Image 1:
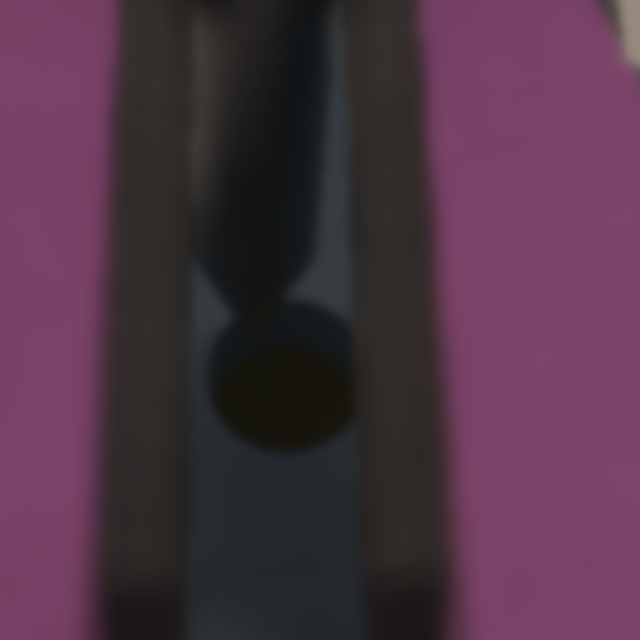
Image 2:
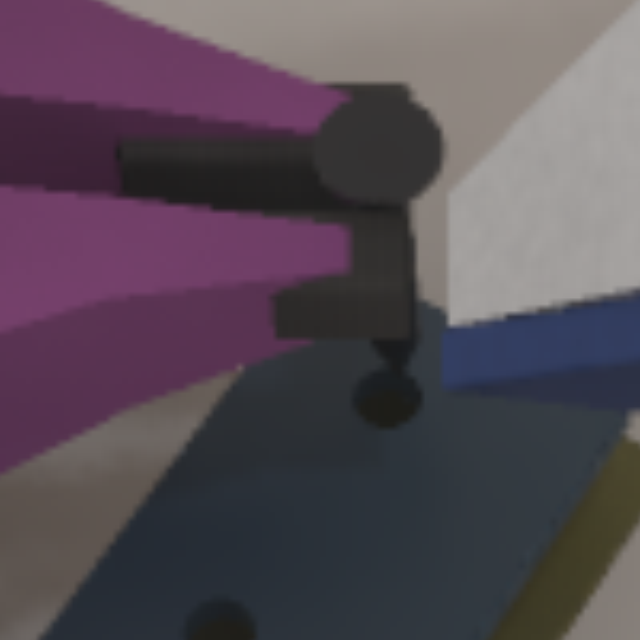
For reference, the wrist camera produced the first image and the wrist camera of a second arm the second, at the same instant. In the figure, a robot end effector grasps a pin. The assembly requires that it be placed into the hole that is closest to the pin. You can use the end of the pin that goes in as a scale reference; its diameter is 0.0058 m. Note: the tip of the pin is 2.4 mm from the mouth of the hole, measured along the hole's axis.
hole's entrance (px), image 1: (287, 373)
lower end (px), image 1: (249, 325)
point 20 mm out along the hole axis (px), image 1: (286, 158)
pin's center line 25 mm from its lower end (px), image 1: (263, 48)
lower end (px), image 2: (398, 373)
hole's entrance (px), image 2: (387, 398)
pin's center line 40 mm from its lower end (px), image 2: (380, 170)
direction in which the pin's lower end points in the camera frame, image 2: [0.03, 0.40, 0.92]
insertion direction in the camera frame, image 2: [0.01, 0.43, 0.90]
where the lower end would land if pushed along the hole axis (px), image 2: (399, 384)
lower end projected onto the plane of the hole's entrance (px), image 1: (250, 348)
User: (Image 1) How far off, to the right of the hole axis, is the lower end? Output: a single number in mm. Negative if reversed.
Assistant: -1.8
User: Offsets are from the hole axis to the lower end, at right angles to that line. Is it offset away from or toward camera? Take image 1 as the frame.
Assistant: Away
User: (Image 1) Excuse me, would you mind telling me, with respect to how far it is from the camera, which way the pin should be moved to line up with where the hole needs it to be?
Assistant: Nearer the camera
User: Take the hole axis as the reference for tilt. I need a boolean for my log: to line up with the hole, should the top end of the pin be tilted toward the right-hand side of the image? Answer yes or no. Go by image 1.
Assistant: no
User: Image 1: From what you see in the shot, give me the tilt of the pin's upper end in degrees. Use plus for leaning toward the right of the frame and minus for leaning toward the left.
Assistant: 2°
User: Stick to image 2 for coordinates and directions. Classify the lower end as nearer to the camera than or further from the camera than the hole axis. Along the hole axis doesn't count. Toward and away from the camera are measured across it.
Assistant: further
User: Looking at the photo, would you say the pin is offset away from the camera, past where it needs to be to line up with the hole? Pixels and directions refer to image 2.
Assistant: Yes
